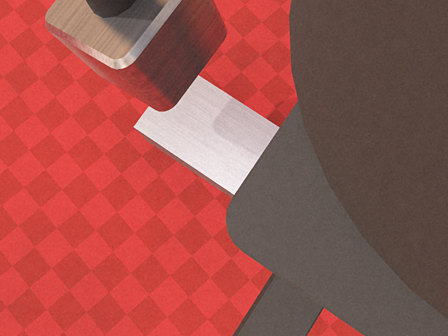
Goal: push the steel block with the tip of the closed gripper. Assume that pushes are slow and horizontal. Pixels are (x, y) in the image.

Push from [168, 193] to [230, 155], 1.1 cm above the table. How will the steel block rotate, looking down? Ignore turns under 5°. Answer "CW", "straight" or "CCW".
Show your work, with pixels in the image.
In the image, it goes mostly right.
The center of mass is at [211, 136].
The push's line passes below the center of mass.
Pushing right, below the center of mass, turns it counterclockwise.
Answer: CCW
